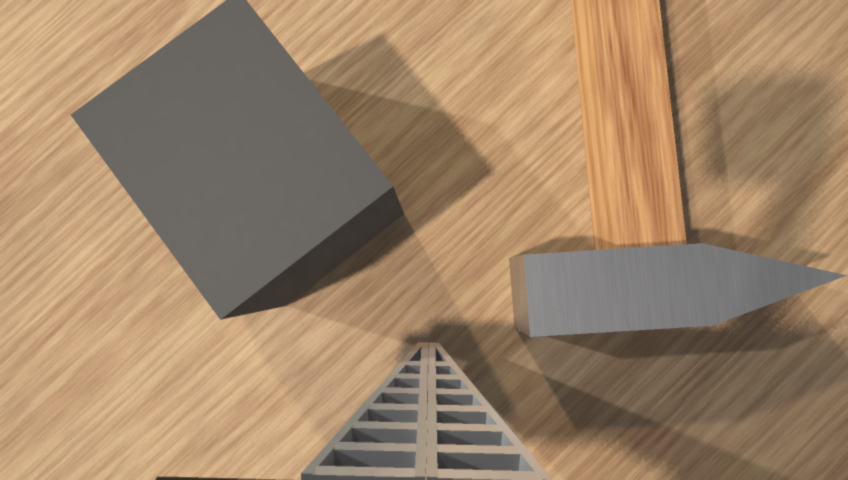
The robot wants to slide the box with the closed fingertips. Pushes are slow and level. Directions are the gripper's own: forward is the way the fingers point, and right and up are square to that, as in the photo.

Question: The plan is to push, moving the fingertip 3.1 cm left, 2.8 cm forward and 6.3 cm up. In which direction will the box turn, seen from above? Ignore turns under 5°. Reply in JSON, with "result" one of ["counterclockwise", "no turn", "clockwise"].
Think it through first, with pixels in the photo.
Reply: The push goes from [428, 354] to [348, 160].
In the photo, it goes mostly up.
The center of mass is at [266, 172]. Projected to the push's height, it's at [280, 182].
The push's line passes right of the center of mass.
Pushing up, right of the center of mass, turns it counterclockwise.
Answer: {"result": "counterclockwise"}

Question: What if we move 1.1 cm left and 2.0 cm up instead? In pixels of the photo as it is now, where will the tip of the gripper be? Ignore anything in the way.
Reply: [397, 303]

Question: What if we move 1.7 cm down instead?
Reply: [427, 394]

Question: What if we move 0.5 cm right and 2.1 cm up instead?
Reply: [442, 302]
